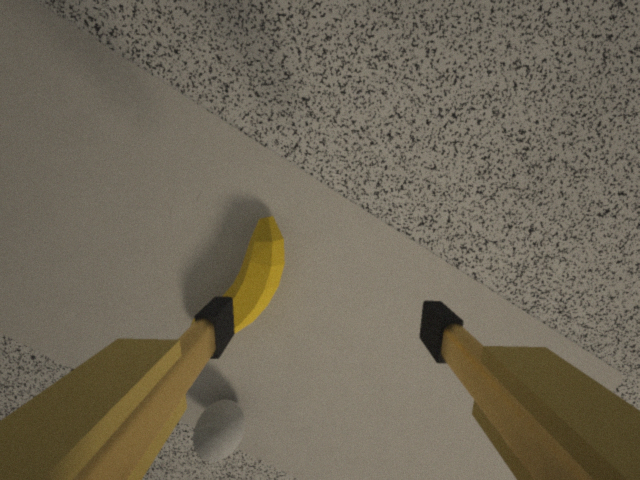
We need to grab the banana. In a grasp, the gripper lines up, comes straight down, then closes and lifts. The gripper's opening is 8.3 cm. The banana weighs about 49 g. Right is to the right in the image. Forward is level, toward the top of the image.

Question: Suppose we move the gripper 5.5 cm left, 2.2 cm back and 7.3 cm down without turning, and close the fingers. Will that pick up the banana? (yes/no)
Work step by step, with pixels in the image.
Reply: Open fingertips: [200, 293] and [307, 295]
Their height above the table: 0.6 cm
Way in: clear.
The fingers overlap it by 2.0 cm from their tips.
Width at the pads: 4.5 cm
Once gripped, the pads press on it about 5° from head-on.
Weight: about 49 g
Center of mass: [245, 290], 0.6 cm horizontally from the middle of where it's gripped
The pads can hold that.
Answer: yes

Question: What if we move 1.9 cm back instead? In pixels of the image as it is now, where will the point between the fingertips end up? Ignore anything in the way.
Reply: [327, 355]

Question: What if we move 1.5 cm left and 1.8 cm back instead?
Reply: [293, 354]
